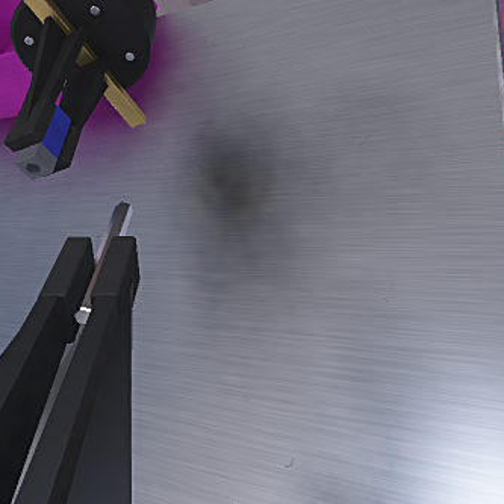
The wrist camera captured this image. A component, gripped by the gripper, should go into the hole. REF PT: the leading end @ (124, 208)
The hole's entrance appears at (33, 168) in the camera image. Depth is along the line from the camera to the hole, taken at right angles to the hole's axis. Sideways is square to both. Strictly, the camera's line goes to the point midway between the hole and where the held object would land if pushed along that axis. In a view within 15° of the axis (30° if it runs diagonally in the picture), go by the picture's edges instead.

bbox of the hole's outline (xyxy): [25, 163, 41, 173]
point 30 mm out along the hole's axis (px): (10, 226)
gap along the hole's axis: 43 mm
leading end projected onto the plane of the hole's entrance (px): (141, 123)

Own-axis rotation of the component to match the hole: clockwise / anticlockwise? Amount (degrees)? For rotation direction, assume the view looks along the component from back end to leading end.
Can't tell exactly from this view: probably between 3 degrees clockwise and 35 degrees anticlockwise. A closer look or another angle would help.

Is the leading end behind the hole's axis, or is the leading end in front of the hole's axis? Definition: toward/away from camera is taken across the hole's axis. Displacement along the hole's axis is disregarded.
in front

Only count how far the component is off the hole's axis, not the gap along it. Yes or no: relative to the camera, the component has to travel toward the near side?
No

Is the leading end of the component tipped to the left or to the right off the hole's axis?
right

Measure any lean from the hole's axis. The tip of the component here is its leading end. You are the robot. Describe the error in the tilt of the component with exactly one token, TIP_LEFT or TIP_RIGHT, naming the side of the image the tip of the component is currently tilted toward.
TIP_RIGHT

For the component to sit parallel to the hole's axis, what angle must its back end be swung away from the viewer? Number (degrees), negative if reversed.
+15
